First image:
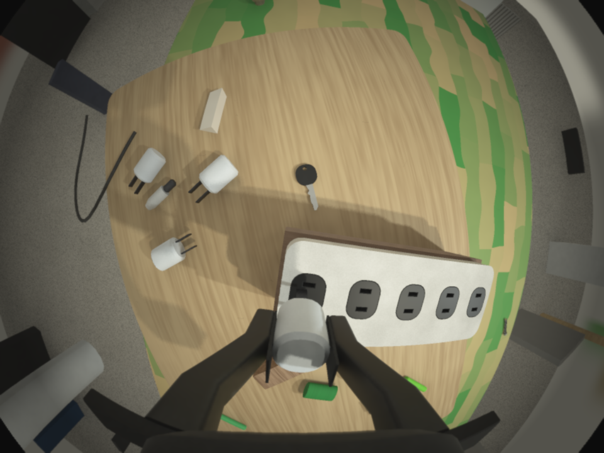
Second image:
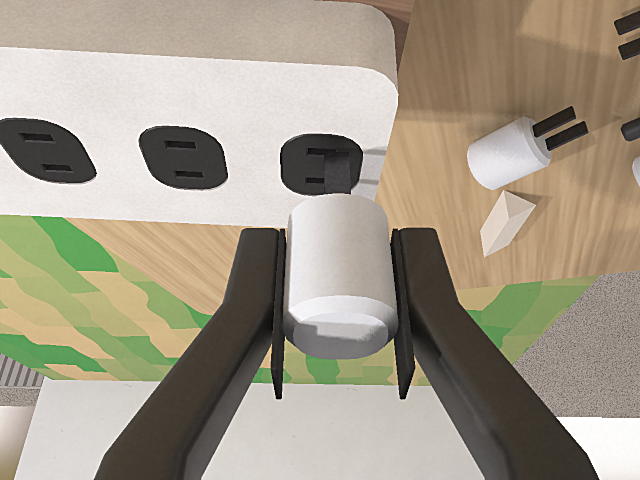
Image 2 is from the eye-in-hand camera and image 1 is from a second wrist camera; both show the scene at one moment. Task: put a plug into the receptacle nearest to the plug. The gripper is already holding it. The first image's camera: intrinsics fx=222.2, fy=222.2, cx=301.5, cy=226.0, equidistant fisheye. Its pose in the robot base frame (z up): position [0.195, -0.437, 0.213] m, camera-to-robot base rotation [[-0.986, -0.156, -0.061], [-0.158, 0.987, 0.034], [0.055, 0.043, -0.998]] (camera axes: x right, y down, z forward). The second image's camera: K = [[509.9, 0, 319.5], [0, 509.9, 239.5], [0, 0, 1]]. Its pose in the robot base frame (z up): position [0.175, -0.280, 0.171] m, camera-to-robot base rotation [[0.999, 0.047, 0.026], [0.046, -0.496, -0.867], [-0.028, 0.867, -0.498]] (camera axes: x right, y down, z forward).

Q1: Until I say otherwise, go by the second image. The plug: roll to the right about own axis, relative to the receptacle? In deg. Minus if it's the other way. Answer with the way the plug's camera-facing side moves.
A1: -3
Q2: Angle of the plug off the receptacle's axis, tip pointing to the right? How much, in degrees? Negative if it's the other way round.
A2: -2
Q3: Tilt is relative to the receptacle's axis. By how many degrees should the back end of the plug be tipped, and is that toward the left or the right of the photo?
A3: 2°, toward the left.
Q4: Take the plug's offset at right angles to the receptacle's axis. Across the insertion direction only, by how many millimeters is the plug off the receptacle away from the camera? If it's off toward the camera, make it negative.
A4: -2 mm
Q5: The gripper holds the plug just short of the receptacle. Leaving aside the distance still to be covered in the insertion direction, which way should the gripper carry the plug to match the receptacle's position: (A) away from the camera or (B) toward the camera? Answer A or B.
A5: A
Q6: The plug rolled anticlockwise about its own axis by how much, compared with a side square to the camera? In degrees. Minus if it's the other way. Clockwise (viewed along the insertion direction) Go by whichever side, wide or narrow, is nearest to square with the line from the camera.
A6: -2
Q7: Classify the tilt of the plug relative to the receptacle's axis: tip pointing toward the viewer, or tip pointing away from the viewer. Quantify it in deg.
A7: Away, 9°
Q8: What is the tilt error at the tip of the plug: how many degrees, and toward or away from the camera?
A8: 9° away from the camera
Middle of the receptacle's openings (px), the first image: (307, 294)
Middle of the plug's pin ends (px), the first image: (300, 299)
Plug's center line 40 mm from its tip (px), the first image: (300, 342)
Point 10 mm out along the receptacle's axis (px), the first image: (308, 300)
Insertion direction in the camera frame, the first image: [-0.05, -0.04, 1.00]
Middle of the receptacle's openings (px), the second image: (320, 167)
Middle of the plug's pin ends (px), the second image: (335, 171)
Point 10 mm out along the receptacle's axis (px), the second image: (319, 198)
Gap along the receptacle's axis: 3 mm
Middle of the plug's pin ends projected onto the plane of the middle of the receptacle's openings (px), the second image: (335, 163)
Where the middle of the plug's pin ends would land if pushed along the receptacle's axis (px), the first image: (300, 297)
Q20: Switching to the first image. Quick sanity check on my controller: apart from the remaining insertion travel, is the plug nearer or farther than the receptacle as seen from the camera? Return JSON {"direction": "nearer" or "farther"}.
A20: {"direction": "farther"}
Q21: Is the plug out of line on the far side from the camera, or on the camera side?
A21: On the far side from the camera, 1 mm.
